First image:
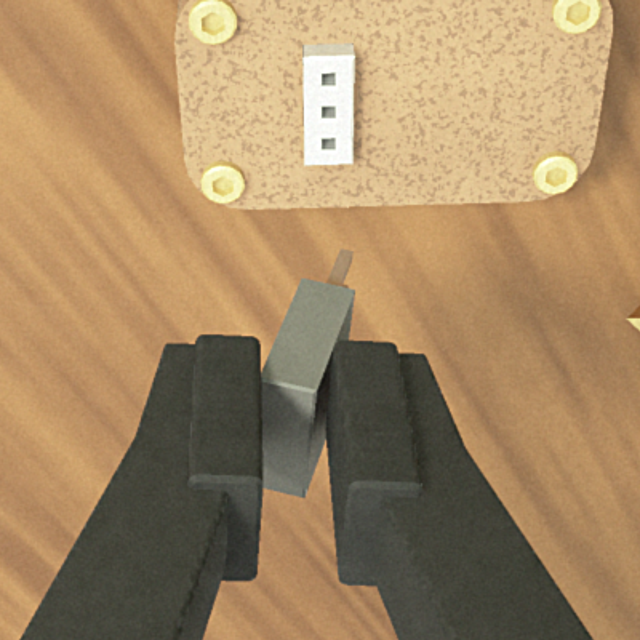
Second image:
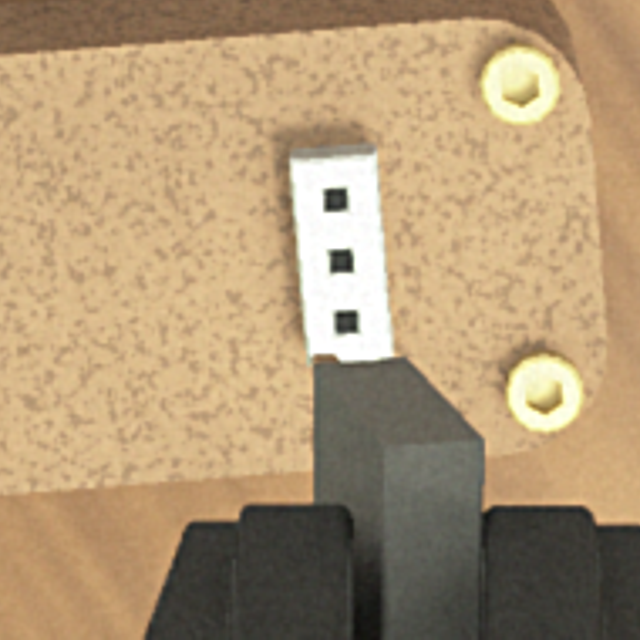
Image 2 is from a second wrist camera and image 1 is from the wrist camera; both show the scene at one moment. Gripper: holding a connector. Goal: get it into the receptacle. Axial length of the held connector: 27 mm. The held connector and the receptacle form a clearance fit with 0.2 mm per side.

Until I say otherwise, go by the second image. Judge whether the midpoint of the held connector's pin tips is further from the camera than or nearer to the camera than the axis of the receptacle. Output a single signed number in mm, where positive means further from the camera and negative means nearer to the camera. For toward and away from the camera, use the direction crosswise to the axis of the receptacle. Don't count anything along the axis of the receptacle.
0.1
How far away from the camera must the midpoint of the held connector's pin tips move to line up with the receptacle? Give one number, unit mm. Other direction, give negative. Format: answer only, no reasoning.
-0.1
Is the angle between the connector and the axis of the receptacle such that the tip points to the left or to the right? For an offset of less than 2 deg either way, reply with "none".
Left
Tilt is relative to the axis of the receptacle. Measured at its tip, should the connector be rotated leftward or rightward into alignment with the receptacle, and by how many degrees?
Rightward, 16°
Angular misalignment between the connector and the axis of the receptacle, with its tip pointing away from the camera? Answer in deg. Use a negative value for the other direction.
3
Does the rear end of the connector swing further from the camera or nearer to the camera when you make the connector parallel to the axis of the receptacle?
Further
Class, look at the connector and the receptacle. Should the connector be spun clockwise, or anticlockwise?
anticlockwise
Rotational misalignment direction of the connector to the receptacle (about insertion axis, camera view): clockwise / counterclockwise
clockwise
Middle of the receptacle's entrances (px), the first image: (329, 113)
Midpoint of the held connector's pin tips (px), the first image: (342, 289)
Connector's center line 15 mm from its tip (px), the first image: (310, 370)
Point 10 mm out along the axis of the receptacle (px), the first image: (331, 152)
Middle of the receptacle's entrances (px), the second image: (340, 262)
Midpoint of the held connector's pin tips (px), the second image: (322, 438)
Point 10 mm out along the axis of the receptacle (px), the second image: (336, 300)
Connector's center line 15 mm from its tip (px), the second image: (381, 513)
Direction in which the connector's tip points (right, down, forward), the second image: [-0.28, -0.08, 0.96]
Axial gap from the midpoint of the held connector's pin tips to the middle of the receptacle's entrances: 40.1 mm
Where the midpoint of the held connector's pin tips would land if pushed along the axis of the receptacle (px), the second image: (340, 262)
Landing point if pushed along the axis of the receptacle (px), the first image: (329, 113)
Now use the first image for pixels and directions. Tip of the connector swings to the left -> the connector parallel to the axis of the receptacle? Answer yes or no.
Yes
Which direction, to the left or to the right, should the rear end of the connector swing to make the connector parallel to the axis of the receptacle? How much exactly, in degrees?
16 deg right
